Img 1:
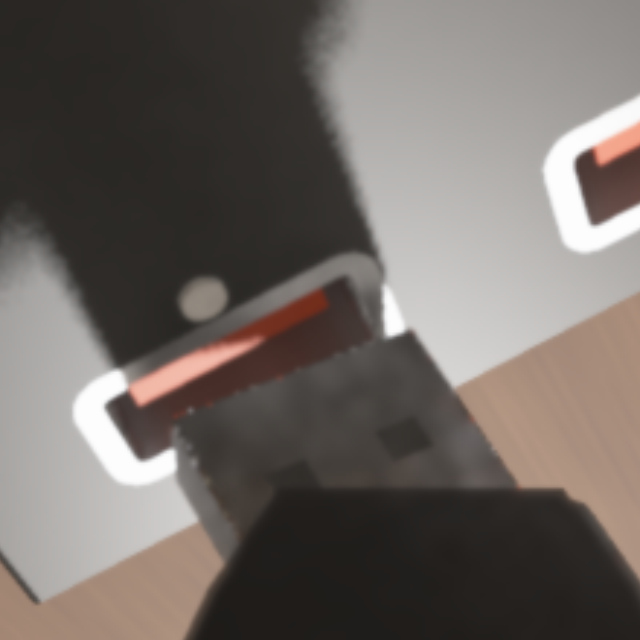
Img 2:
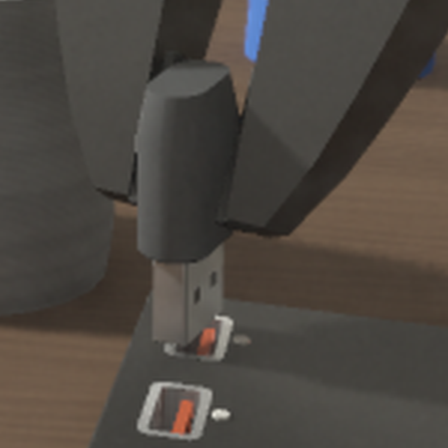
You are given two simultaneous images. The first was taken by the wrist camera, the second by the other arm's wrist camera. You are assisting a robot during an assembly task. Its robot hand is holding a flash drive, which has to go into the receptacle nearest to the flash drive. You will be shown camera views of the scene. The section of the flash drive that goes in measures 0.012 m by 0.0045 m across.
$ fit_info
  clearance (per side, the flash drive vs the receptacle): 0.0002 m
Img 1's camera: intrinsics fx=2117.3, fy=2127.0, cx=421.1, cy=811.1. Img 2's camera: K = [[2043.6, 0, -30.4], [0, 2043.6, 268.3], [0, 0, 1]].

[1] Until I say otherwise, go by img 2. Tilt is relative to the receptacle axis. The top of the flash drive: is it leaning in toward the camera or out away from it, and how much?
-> In toward the camera, 4 degrees

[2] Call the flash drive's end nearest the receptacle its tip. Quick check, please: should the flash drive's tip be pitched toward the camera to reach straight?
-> Yes

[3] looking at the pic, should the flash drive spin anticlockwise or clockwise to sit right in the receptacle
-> anticlockwise

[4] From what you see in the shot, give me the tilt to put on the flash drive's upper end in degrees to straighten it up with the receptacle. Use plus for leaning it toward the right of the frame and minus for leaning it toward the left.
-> 5°

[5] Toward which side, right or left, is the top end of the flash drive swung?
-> left

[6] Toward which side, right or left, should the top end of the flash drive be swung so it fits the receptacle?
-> right

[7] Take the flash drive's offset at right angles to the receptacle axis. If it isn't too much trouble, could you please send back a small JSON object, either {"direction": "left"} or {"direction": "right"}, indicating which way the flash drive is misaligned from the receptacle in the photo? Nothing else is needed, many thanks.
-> {"direction": "left"}

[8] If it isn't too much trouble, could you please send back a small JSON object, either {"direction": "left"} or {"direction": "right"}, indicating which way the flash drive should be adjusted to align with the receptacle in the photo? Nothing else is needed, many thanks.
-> {"direction": "right"}

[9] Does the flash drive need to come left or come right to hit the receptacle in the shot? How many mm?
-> Right, 1.5 mm

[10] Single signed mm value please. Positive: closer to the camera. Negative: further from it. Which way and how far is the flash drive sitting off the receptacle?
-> 1.3

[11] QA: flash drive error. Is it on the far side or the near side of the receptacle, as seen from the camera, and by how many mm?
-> Near side, 1.3 mm

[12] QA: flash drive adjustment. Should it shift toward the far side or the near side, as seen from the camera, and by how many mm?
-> Far side, 1.3 mm
